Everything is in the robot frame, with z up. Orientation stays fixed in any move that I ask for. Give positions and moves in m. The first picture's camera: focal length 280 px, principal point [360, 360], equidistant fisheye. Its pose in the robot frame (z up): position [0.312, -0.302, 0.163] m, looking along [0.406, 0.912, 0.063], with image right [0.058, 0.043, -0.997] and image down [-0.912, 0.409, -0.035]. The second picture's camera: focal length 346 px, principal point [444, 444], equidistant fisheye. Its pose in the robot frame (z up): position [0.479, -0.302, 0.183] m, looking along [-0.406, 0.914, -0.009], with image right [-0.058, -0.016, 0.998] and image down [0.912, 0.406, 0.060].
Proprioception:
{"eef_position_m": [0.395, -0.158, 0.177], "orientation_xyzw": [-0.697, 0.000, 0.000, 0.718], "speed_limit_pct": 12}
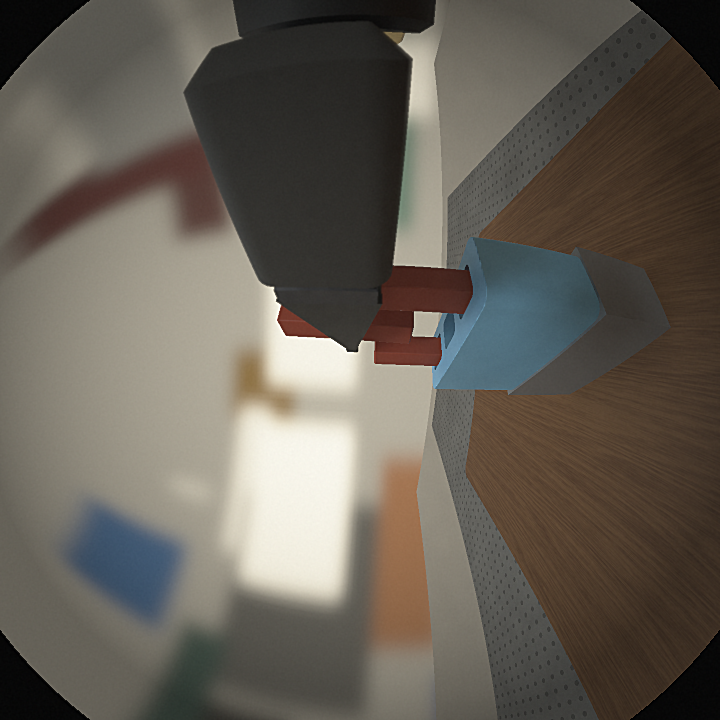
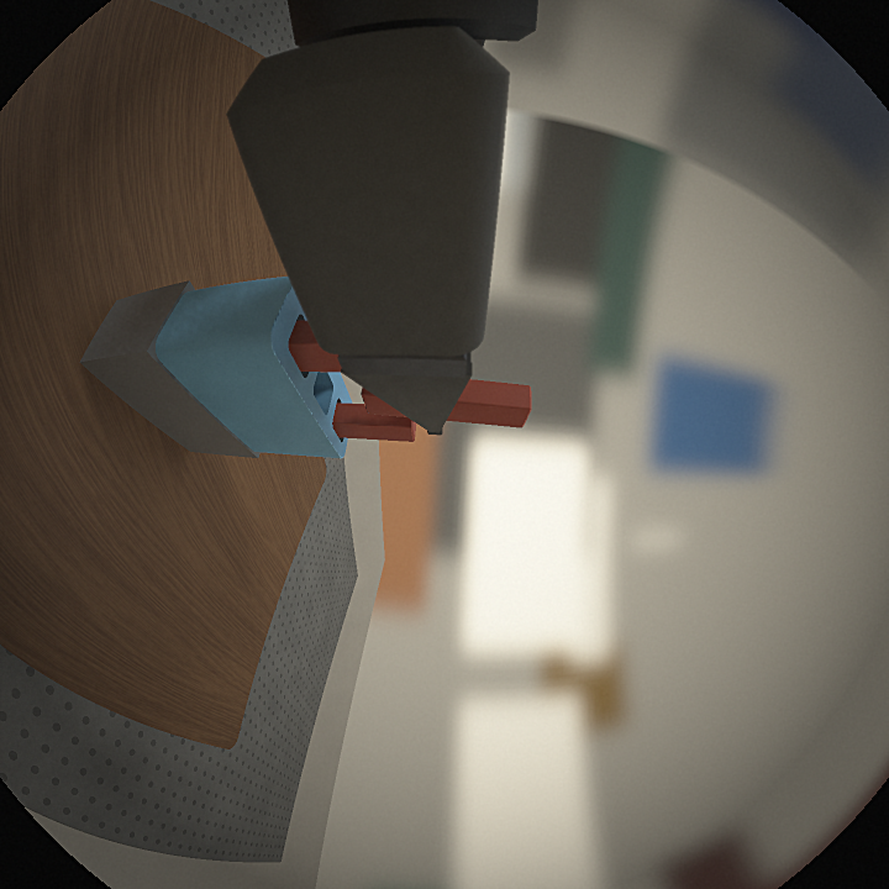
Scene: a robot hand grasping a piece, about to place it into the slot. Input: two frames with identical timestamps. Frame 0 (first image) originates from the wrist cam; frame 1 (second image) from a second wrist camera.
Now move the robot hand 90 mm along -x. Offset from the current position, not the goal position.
[-0.090, 0.000, 0.000]
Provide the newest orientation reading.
[-0.697, 0.000, 0.000, 0.718]
